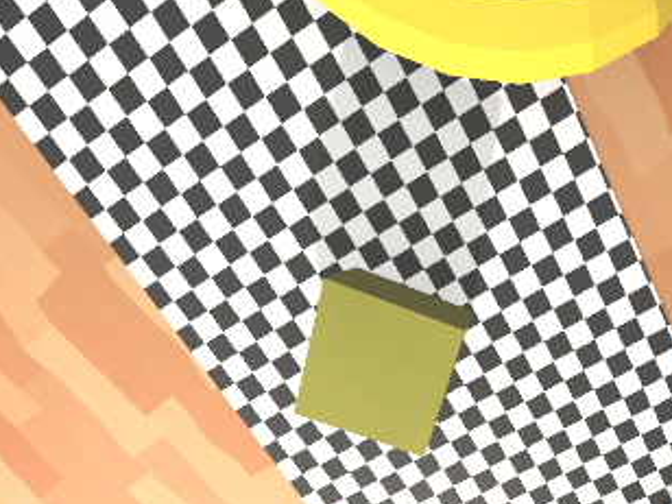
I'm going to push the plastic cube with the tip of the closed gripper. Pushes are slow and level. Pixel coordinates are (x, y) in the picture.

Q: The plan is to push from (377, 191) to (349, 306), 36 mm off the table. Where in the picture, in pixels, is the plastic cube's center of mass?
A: (389, 358)

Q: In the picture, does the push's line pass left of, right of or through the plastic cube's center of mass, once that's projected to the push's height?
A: Left of it

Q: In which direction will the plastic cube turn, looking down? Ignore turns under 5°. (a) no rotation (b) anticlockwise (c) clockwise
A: b
